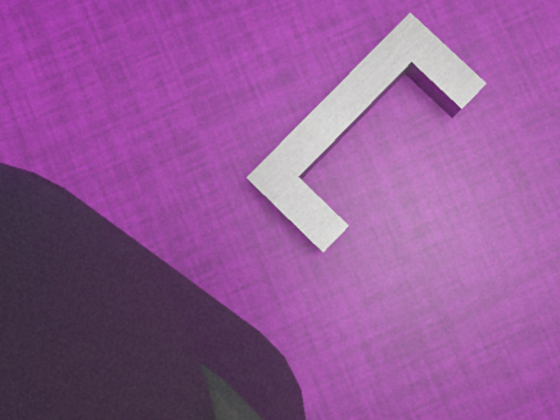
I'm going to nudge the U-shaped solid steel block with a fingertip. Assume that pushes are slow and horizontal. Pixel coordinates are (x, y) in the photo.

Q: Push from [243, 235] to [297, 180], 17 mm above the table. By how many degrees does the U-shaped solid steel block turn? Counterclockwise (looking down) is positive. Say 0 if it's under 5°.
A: 0
